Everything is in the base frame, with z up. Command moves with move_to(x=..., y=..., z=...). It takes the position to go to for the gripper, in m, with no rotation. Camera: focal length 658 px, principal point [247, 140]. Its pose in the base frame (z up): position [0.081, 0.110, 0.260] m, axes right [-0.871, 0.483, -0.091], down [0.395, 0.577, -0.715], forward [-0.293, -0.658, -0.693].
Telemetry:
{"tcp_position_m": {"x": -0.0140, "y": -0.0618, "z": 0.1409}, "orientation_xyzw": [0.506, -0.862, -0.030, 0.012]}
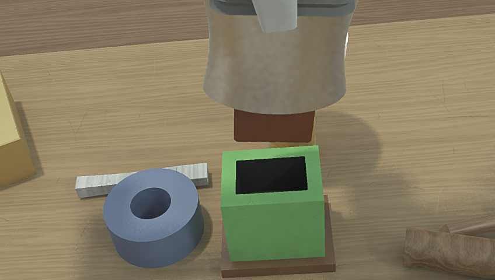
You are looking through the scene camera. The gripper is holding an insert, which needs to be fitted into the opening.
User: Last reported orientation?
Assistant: [0.506, -0.862, -0.030, 0.012]
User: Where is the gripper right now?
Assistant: {"x": -0.0140, "y": -0.0618, "z": 0.1409}
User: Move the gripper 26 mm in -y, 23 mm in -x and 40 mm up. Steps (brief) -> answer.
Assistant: Now at {"x": -0.0140, "y": -0.0618, "z": 0.1409}
Move by {"x": -0.0230, "y": -0.0260, "z": 0.0400}
x: -0.0140 - 0.0230 = -0.0370
y: -0.0618 - 0.0260 = -0.0878
z: 0.1409 + 0.0400 = 0.1809
Answer: move_to(x=-0.0370, y=-0.0878, z=0.1809)
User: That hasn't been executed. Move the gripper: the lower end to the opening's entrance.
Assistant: move_to(x=-0.0119, y=-0.0629, z=0.1113)
